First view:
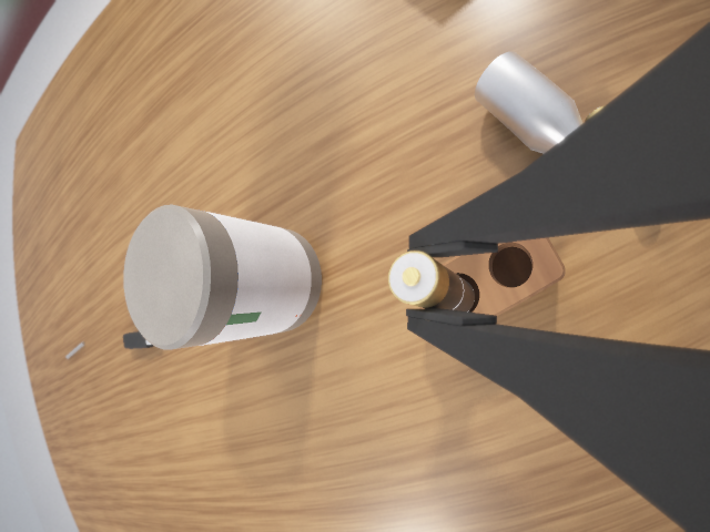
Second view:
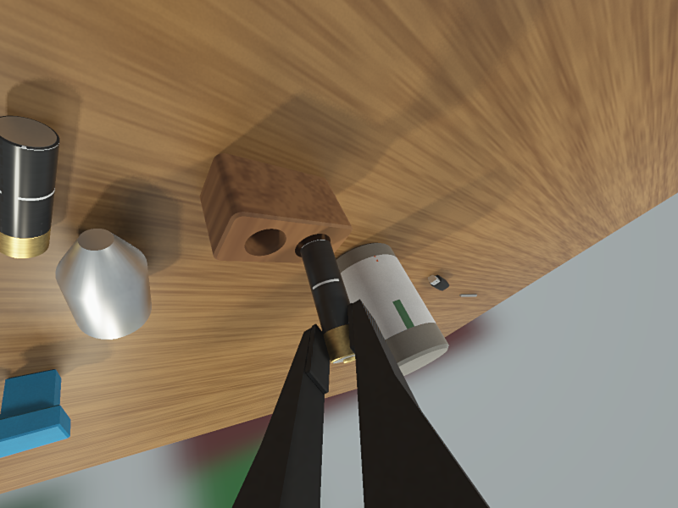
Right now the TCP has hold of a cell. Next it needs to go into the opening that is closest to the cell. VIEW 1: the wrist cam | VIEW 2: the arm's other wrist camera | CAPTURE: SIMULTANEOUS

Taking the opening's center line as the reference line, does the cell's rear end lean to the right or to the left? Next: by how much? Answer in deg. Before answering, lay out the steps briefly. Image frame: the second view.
Tip at [315, 247]
50 mm back along its center line: [348, 358]
If it were straight, that would be at [361, 350]
The difference has a component of 14.6 px to the left
At about 2.64 px/mm, that's 14.6 / 2.64 = 5.5 mm
Its rear end leans asin(5.5 / 50) = 6° that way, so its tip points to the right
Answer: 6° left

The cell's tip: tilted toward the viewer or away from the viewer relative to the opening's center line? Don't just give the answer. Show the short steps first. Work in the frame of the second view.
Tip at [315, 247]
50 mm back along its center line: [348, 358]
If it were straight, that would be at [361, 350]
The difference has a component of 3.2 px away from the viewer
At about 0.6 px/mm, that's 3.2 / 0.6 = 5.3 mm
Its rear end leans asin(5.3 / 50) = 6° that way, so its tip points toward the viewer
Answer: Toward
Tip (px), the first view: [456, 297]
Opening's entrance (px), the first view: [457, 295]
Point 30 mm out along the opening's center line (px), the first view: [441, 297]
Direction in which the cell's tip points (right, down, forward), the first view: [0.47, 0.18, 0.86]
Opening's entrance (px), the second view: [312, 246]
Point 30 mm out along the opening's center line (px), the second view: [337, 302]
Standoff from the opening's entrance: 1.1 mm
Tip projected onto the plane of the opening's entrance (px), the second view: [314, 245]
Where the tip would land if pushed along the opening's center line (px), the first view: [457, 297]

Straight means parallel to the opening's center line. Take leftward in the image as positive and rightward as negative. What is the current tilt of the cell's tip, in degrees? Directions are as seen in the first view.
-4°
